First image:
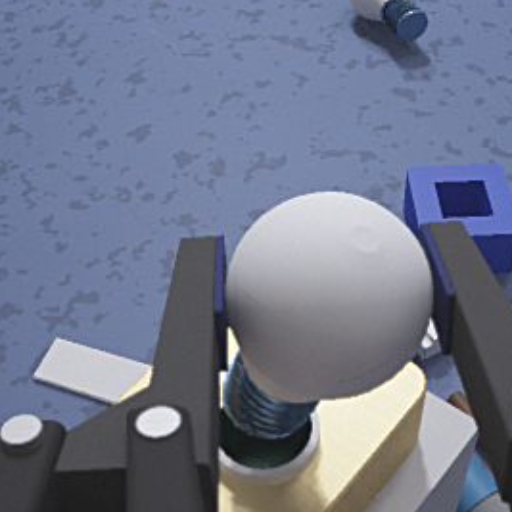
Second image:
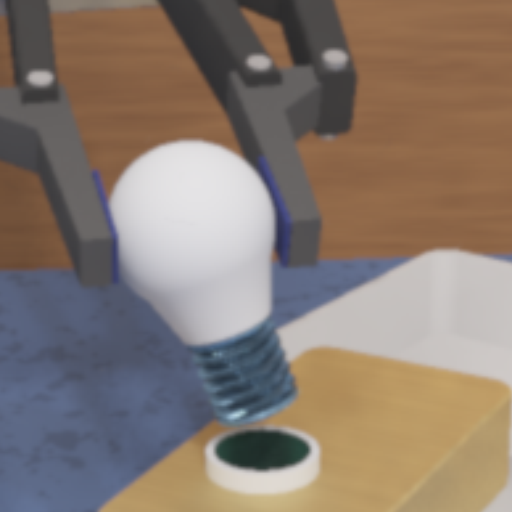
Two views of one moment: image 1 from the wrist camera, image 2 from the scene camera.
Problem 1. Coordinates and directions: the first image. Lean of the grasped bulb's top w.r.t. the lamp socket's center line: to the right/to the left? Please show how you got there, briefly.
Leading end at (265, 397)
50 mm back along its center line: (363, 242)
If it were straight, that would be at (246, 192)
The difference has a component of 110.6 px to the right
At about 7.52 px/mm, that's 110.6 / 7.52 = 14.7 mm
Its top leans asin(14.7 / 50) = 17° that way, so its leading end points to the left
=> right
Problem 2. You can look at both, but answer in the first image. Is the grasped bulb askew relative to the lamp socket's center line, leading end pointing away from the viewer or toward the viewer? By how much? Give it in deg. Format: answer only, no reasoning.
away, 10°
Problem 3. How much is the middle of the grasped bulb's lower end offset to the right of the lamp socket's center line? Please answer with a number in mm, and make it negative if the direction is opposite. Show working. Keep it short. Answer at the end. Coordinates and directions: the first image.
Leading end at (265, 397), lamp socket at (263, 426)
Gap along the axis ≈ 9.0 mm
Pushed straight in, it lands at (267, 423)
Its miss has a component of 4.7 px to the right
Scale that way ≈ 5.34 px/mm
Offset = 4.7 / 5.34 = 0.9 mm
=> 0.9
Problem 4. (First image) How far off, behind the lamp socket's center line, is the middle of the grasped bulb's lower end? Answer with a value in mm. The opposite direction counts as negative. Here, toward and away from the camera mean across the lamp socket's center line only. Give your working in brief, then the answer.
The first image: leading end at (265, 397), lamp socket at (263, 426)
The second image: leading end at (258, 407), lamp socket at (262, 449)
Let g be the gap along the axis, d the offset away from the first image's camera, and s the offset to the right in the first image
s ≈ 0.9 mm
In the first image it looks 5.1 mm out along the axis: 0.52 g + 0.85 d = 5.1
In the second image it looks 7.8 mm out along the axis: 0.9 g - 0.42 d - 0.12 s = 7.8
Solving: g = 9.0 mm, d = 0.5 mm
=> 0.5
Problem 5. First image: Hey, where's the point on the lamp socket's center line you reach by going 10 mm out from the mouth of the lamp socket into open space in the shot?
(260, 397)
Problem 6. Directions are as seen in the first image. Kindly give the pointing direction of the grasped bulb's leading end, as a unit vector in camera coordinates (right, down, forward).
[-0.32, 0.50, 0.80]
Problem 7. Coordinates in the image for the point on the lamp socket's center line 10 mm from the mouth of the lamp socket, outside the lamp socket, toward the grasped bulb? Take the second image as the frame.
(262, 400)
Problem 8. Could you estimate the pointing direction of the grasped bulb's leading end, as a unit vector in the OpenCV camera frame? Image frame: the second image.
[0.33, 0.87, 0.36]
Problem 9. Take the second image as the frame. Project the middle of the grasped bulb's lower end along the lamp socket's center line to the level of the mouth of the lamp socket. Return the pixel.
(258, 451)
